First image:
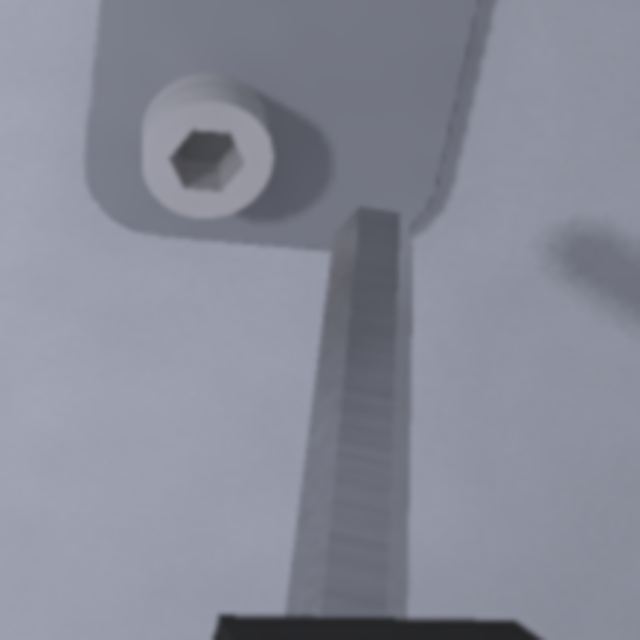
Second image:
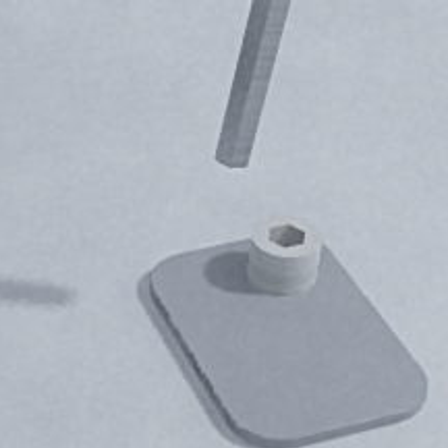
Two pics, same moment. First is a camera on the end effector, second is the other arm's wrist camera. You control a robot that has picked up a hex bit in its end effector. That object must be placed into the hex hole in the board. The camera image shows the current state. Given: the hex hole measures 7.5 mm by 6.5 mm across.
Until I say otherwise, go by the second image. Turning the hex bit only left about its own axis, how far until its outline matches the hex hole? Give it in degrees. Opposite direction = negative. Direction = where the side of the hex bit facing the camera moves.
-1

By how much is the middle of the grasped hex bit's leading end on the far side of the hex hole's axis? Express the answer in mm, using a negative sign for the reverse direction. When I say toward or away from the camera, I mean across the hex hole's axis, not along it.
-7.8

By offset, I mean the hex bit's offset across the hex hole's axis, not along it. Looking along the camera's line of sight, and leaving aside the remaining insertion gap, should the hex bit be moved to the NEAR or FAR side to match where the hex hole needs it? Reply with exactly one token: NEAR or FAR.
FAR

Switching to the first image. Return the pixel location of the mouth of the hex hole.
(206, 161)

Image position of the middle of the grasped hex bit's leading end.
(373, 238)

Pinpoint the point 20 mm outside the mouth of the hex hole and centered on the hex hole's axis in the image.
(214, 243)

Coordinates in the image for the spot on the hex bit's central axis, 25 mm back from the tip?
(364, 363)

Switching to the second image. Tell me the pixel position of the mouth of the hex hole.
(286, 235)

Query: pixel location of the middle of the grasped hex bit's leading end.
(231, 160)

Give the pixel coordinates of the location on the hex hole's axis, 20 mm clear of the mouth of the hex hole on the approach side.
(299, 139)

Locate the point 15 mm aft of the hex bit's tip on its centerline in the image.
(252, 78)

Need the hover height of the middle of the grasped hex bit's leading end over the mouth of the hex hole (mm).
19.9

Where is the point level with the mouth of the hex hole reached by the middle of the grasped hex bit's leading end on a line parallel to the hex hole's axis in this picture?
(222, 256)

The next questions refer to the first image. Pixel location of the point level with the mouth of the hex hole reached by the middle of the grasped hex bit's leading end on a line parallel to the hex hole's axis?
(348, 155)

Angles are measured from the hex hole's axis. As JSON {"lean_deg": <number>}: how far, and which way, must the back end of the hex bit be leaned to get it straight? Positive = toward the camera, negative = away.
{"lean_deg": -4}

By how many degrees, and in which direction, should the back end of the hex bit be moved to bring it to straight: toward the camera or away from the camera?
4°, away from the camera
